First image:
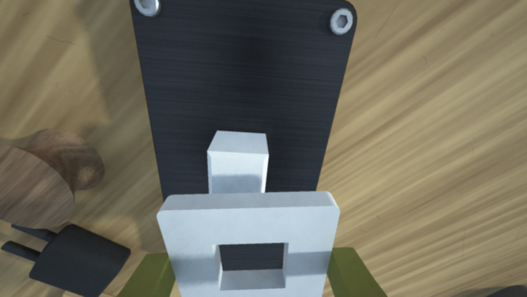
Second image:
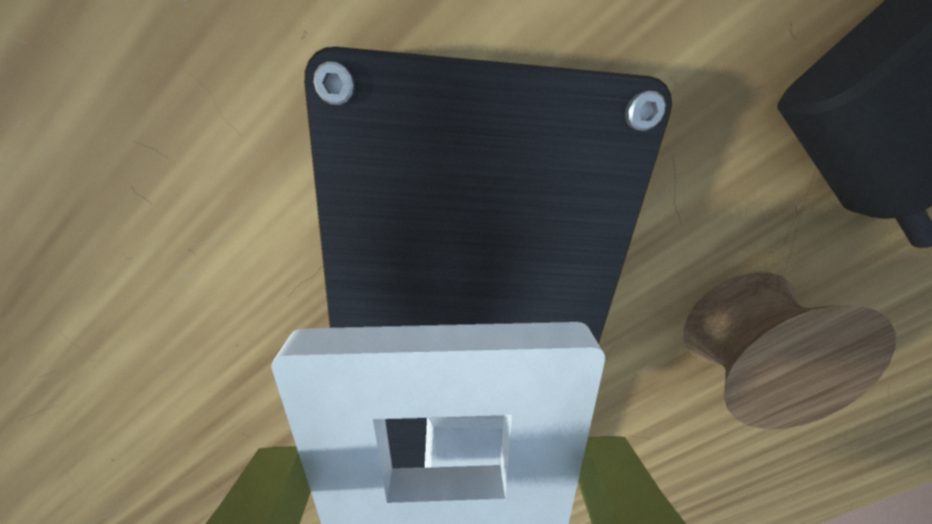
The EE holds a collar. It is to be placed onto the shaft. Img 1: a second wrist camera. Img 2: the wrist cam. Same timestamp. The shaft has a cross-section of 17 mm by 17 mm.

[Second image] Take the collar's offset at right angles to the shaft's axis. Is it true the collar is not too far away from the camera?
Yes

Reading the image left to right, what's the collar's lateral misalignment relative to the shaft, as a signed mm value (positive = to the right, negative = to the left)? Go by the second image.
-4 mm

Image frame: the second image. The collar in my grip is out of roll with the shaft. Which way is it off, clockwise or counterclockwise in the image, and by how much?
Counterclockwise, by 4.9°.

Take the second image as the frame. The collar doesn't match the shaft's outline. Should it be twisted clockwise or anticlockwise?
clockwise
